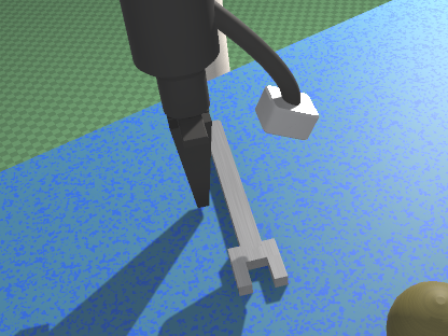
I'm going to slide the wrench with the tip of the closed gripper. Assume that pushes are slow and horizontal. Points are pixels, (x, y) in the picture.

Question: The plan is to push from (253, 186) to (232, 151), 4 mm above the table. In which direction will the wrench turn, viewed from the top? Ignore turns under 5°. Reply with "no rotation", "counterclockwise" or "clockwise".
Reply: no rotation
